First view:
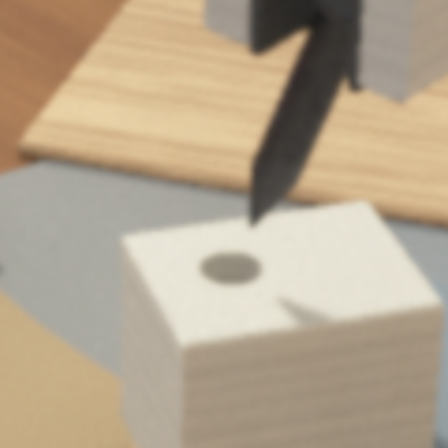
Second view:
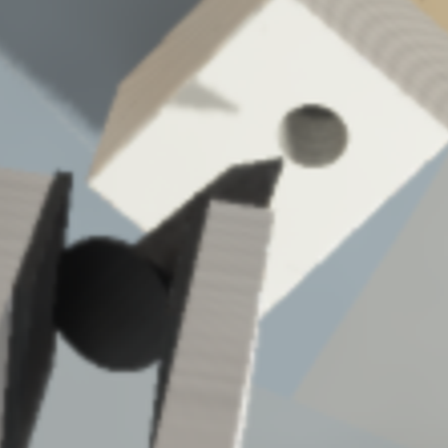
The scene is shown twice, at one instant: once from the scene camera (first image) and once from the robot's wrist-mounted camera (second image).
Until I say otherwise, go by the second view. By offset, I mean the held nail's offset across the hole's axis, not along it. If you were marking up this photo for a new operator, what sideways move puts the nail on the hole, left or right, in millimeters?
Right, 2.7 mm
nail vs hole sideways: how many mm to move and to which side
2.7 mm, right
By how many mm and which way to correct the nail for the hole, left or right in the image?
2.7 mm right
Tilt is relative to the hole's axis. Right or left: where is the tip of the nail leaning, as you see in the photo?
right
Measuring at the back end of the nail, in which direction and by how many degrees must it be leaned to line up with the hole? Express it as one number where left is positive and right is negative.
-20°
